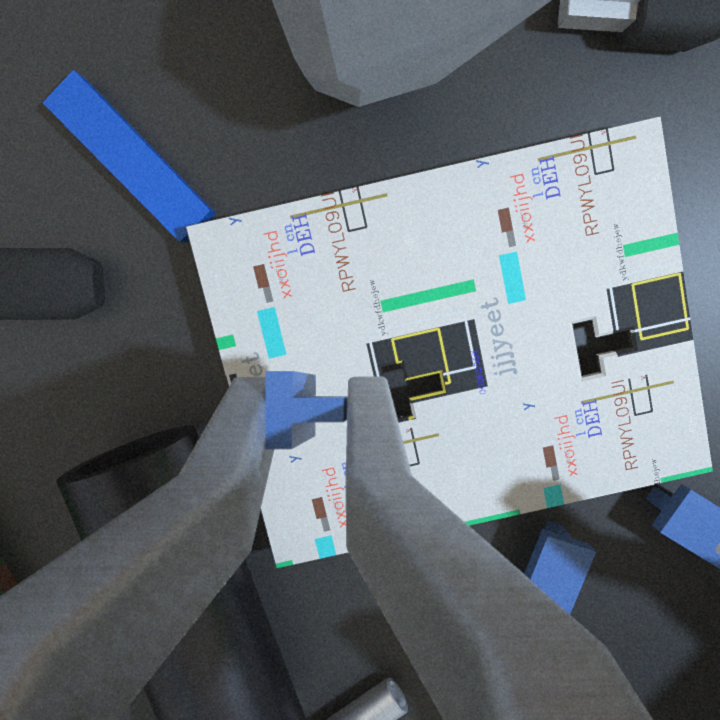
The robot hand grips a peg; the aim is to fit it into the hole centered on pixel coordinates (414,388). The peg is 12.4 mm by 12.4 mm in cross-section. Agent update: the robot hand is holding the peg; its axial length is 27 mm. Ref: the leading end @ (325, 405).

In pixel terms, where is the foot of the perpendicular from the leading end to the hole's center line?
(422, 403)
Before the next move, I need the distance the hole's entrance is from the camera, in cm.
13.8 cm
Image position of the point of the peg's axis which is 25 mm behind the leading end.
(305, 409)
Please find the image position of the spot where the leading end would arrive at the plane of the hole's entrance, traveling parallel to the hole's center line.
(328, 389)
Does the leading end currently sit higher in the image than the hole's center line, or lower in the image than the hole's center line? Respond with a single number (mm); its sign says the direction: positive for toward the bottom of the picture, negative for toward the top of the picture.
0.3
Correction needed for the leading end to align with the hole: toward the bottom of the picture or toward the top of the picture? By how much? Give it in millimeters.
up, 0.3 mm
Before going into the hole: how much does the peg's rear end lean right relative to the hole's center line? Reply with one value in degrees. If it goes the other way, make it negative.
-4
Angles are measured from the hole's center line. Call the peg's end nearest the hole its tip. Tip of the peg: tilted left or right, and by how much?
Right by 4°
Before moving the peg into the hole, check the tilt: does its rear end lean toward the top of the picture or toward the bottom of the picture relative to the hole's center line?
up
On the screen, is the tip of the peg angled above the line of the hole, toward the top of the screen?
No
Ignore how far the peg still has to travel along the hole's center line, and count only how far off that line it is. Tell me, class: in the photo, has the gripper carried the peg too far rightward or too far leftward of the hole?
It has carried it too far leftward.
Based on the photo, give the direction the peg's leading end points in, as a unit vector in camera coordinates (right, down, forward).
[0.06, 0.04, 1.00]
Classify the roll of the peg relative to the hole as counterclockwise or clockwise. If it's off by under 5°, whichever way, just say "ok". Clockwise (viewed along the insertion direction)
clockwise
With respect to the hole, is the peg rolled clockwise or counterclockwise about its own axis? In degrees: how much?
clockwise, 13°
